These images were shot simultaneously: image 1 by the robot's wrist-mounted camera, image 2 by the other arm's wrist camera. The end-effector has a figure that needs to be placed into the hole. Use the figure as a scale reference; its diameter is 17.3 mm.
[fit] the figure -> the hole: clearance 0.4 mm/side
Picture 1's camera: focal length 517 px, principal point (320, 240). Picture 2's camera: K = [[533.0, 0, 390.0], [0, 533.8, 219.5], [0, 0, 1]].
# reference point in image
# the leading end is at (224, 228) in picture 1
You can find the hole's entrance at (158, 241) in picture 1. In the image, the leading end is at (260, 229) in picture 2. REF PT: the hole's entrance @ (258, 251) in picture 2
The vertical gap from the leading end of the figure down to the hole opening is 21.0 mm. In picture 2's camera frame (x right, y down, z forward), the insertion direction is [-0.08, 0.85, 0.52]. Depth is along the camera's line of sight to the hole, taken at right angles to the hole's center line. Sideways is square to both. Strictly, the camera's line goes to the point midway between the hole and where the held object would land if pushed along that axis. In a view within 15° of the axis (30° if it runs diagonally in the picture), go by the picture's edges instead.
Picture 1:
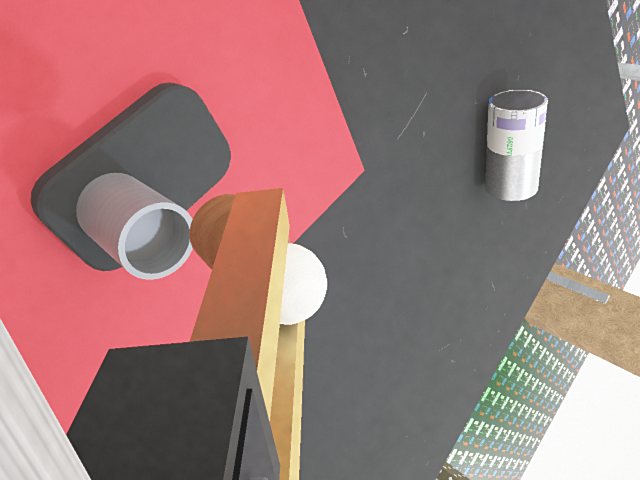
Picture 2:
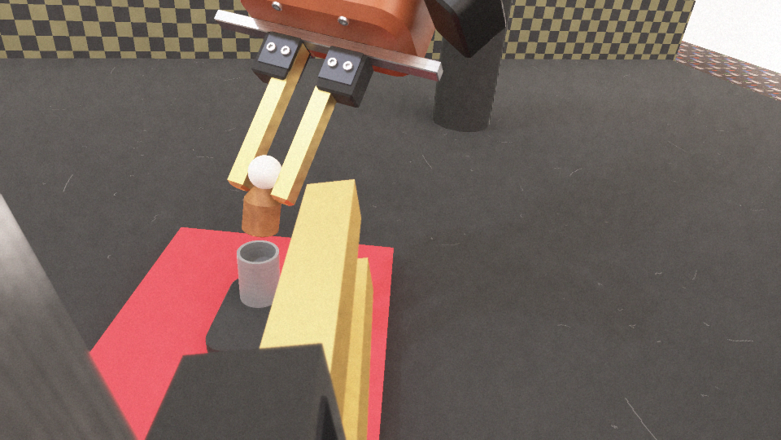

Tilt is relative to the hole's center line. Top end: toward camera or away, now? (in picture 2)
away
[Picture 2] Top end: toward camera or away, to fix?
toward
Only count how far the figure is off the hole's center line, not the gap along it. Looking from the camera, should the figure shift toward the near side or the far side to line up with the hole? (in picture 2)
Far side
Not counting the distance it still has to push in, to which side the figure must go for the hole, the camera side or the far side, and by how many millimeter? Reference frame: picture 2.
To the far side, 11.8 mm.
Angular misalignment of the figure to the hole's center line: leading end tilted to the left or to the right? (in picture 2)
Left
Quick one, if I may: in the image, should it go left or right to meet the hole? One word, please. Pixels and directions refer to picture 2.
left
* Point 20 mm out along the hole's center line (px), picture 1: (198, 271)
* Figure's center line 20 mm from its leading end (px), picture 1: (263, 263)
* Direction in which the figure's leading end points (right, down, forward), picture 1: [-0.55, -0.38, 0.75]
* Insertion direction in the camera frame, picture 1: [-0.67, -0.35, 0.65]
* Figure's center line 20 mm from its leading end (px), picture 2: (263, 191)
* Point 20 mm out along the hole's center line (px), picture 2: (256, 218)
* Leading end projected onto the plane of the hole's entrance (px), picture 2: (262, 264)
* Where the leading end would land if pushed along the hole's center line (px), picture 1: (179, 201)
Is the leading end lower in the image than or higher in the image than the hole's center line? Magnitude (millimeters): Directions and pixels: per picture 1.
11.7 mm higher
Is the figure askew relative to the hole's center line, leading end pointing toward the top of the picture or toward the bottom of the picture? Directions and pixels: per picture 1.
Up
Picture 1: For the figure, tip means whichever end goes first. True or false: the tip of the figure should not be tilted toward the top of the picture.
True
